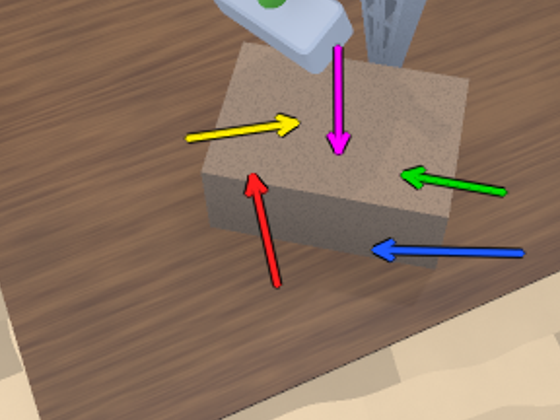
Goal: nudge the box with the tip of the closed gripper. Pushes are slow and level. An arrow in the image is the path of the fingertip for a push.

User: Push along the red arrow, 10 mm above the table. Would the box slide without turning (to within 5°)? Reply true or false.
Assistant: false
